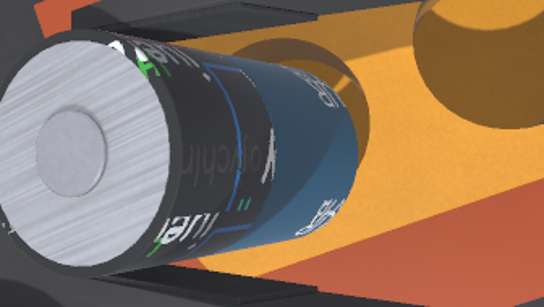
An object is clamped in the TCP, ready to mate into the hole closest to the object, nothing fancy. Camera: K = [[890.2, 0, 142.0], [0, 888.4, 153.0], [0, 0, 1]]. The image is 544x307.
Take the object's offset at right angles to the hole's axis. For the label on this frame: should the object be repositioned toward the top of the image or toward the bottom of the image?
Top

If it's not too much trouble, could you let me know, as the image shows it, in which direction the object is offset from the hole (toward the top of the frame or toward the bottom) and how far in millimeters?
Toward the bottom of the frame, 5.7 mm

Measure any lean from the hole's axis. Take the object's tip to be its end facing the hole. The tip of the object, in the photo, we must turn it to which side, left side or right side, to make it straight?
left
